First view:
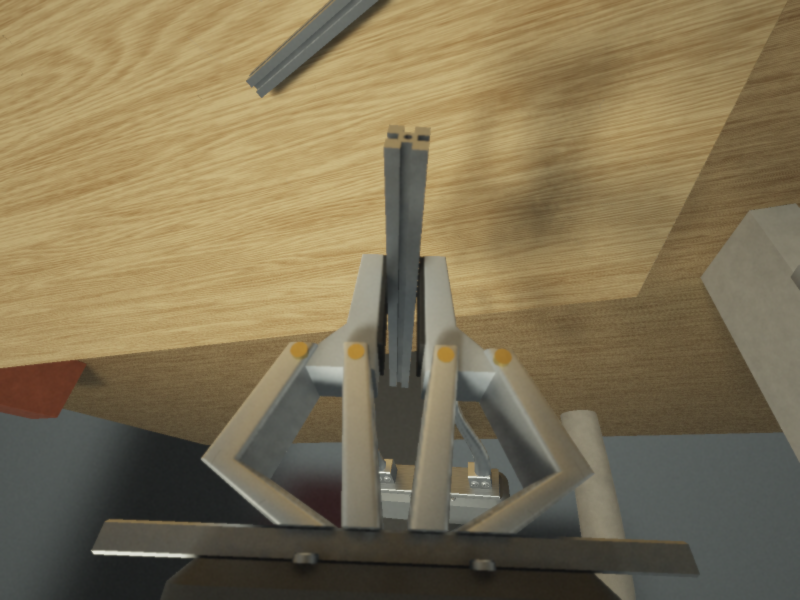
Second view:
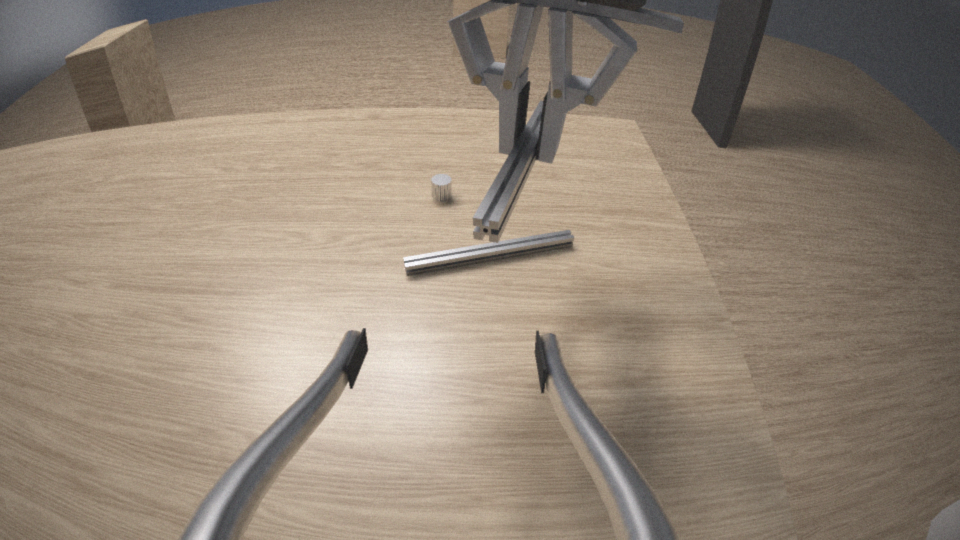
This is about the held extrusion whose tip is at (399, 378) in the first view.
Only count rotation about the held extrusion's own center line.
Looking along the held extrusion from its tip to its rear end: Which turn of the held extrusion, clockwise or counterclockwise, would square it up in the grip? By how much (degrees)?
4.4° clockwise
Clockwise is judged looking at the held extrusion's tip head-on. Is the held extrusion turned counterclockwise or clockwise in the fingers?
Counterclockwise
